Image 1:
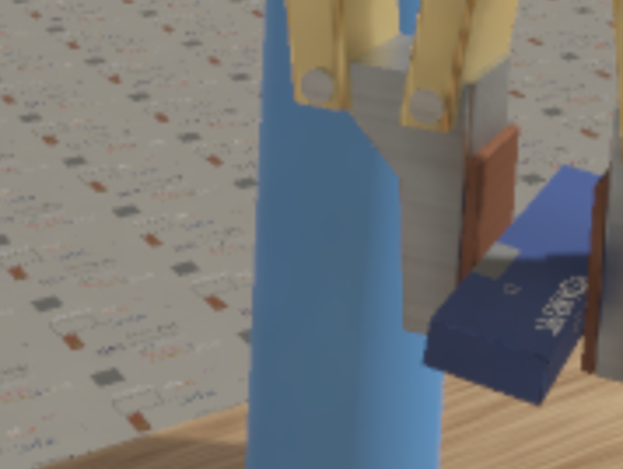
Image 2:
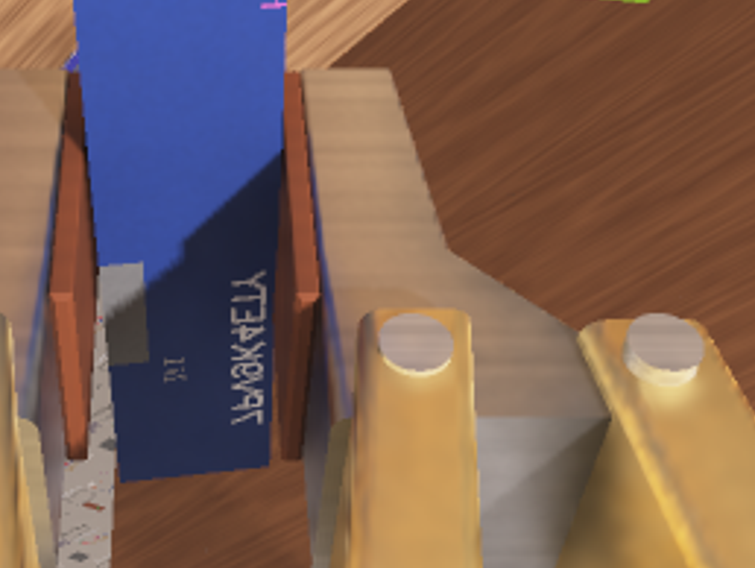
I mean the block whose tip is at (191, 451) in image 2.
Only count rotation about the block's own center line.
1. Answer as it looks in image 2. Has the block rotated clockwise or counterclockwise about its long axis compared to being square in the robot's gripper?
Counterclockwise
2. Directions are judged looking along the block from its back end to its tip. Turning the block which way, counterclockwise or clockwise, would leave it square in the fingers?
Clockwise
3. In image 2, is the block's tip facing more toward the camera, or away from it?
Away
